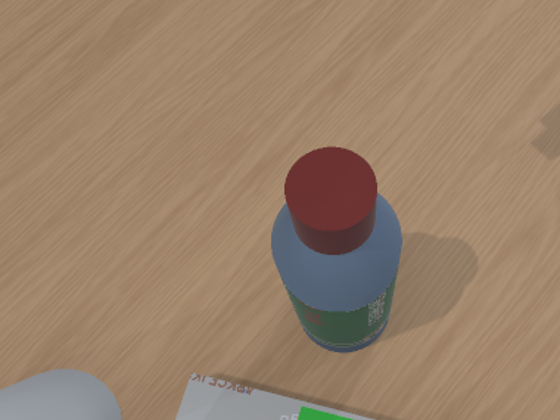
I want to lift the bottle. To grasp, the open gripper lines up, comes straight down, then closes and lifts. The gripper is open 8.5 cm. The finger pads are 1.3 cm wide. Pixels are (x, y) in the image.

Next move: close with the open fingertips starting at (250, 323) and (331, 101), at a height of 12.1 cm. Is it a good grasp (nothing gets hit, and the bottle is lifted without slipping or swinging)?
No.
